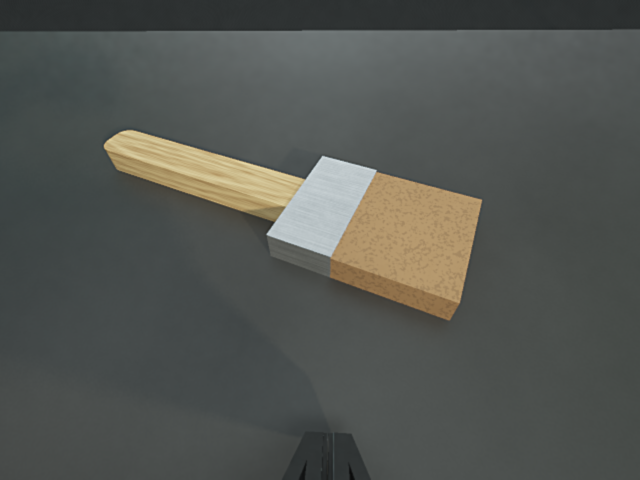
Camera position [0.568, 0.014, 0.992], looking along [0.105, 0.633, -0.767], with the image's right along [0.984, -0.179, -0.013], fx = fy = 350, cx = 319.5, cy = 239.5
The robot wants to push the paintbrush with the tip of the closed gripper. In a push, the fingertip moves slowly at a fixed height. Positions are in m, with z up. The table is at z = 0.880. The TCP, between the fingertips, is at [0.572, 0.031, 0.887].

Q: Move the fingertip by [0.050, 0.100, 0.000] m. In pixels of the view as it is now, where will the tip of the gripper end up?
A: [392, 178]

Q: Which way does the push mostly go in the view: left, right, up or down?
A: up

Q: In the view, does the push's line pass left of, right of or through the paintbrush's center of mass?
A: Right of it

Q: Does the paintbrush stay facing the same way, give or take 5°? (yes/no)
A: no

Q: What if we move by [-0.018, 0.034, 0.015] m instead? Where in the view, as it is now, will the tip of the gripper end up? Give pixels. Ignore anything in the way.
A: [241, 315]

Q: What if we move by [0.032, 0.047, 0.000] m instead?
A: [391, 279]
